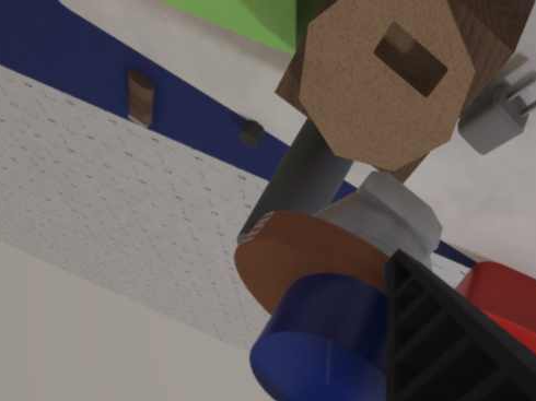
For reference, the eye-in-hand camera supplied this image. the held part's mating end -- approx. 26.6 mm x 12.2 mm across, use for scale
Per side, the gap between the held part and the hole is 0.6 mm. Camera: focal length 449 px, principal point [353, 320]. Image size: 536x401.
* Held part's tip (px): [402, 199]
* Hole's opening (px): [410, 61]
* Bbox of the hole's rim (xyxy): [372, 20, 449, 98]
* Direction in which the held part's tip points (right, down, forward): [0.28, -0.67, 0.69]

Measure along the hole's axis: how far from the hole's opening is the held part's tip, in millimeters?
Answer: Can't tell exactly from nearly end-on: roughly 57 to 78 mm. A look from the side would help.
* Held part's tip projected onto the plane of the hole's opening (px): [411, 123]
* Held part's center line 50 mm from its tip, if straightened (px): [389, 299]

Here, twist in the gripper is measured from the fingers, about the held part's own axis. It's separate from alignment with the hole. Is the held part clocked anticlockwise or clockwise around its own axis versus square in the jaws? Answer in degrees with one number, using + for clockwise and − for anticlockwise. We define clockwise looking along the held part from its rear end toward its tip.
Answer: +1

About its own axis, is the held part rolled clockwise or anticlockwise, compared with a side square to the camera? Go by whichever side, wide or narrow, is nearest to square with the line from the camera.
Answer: Clockwise

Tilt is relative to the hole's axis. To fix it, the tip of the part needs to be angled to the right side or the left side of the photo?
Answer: It needs to be angled to the left side.

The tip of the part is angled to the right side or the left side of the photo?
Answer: It is angled to the right side.

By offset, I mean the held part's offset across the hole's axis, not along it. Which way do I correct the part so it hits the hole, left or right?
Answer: left

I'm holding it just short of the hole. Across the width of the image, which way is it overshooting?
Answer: To the right.

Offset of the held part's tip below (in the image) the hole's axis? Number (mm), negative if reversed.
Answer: +23

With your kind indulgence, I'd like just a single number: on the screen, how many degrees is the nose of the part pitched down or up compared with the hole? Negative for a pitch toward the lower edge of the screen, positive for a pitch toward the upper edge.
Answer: +2°
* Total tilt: 8°
